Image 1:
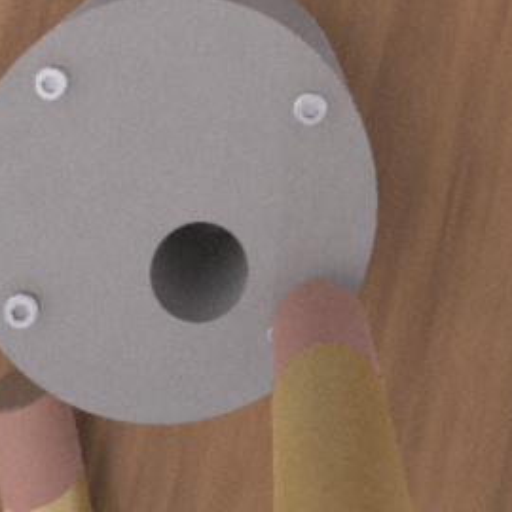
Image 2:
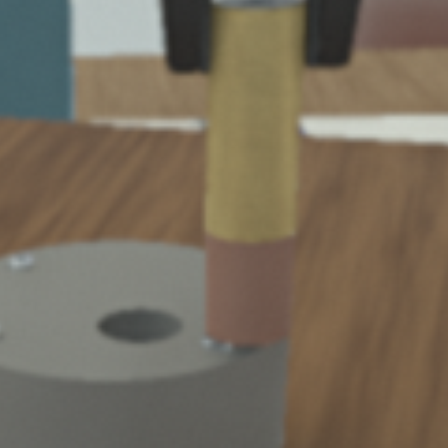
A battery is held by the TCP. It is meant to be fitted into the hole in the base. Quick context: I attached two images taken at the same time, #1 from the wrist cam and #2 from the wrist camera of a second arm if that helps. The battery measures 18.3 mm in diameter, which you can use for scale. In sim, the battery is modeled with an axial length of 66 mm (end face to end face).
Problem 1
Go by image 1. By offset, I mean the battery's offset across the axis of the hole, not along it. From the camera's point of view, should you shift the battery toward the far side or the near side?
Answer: The near side
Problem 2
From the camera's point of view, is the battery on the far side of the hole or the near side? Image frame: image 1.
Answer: The far side
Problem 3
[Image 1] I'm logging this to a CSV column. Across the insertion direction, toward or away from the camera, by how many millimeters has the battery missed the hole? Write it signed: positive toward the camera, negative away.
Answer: -10.1
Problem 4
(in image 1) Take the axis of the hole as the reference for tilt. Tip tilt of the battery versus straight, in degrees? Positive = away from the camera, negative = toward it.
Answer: +2.4°
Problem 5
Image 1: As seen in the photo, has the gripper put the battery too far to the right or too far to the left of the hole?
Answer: It has put it too far to the right.
